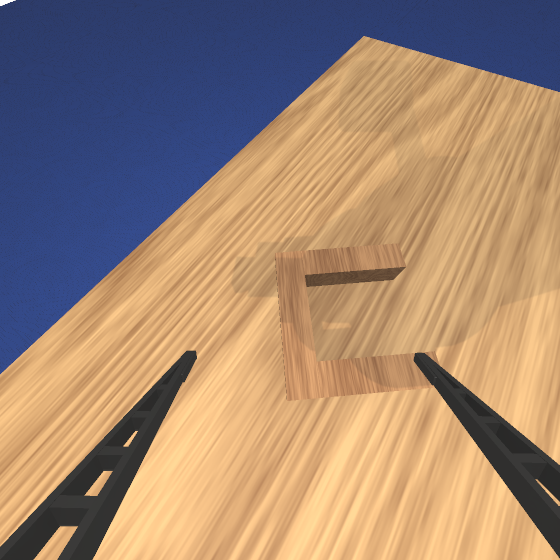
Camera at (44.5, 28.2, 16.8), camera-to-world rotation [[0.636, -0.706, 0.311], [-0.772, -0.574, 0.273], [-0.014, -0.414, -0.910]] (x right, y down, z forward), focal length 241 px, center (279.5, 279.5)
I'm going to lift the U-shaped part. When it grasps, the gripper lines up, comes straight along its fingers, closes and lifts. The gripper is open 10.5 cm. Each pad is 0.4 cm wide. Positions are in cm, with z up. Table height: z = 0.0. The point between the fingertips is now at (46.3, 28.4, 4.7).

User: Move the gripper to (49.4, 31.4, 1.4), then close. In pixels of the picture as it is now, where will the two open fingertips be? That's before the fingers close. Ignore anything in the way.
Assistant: (215, 295) and (369, 296)

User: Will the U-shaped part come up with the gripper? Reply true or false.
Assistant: true

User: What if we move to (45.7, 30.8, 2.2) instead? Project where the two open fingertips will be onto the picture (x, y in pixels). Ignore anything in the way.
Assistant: (174, 342) and (350, 343)

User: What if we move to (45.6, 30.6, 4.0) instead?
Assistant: (163, 340) and (362, 342)
